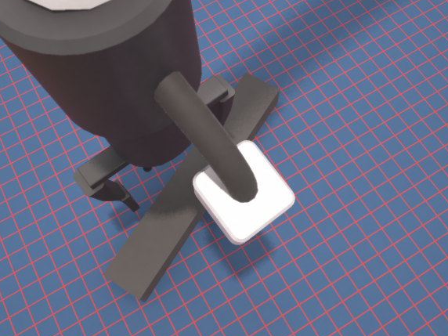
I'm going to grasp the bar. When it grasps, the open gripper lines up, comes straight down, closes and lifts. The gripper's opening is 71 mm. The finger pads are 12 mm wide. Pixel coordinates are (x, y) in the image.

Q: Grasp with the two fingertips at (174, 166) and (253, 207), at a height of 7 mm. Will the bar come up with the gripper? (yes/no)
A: yes
